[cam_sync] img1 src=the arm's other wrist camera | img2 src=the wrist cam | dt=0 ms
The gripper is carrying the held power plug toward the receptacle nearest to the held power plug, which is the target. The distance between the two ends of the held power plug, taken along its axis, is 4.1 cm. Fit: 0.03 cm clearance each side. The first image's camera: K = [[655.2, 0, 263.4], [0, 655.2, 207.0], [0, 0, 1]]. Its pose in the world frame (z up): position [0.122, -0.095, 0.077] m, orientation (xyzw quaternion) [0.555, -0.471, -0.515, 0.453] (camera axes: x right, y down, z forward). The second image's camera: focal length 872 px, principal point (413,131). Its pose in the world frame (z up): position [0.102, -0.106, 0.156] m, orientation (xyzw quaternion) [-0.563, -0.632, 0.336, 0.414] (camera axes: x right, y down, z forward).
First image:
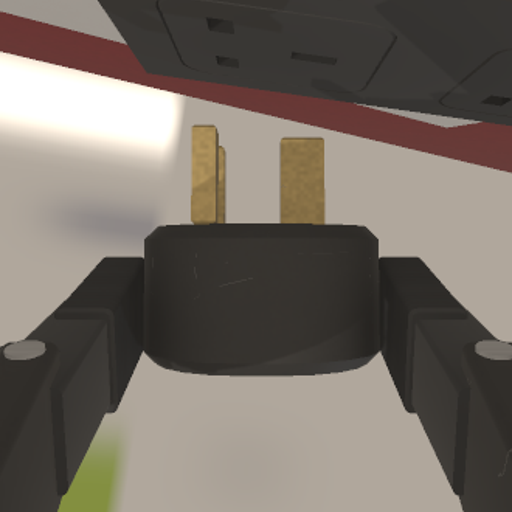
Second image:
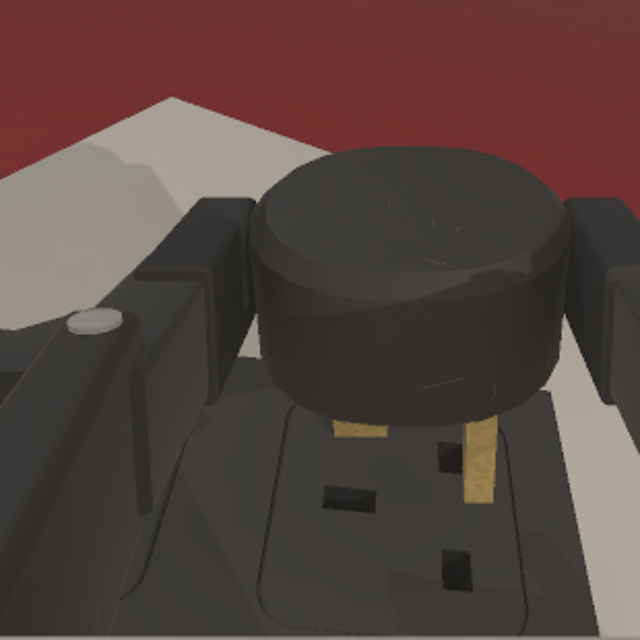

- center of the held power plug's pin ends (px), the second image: (410,429)
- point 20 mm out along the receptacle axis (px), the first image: (258,157)
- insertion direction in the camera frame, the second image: [-0.14, 0.89, 0.43]
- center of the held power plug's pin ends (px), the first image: (261,138)
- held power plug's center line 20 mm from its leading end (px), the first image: (261,246)
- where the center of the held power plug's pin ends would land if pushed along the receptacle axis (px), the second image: (395,504)
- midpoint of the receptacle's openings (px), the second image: (395,504)
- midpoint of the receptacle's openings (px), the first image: (274,52)
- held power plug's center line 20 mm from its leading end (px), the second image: (410,325)
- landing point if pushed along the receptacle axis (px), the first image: (274,52)
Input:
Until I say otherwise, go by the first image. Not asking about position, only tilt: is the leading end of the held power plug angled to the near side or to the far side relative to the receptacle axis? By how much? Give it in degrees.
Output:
0.6° to the far side
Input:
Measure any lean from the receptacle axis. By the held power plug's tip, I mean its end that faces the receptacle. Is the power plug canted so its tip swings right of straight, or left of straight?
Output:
Left
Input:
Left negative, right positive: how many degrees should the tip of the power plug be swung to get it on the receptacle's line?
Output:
8.3°
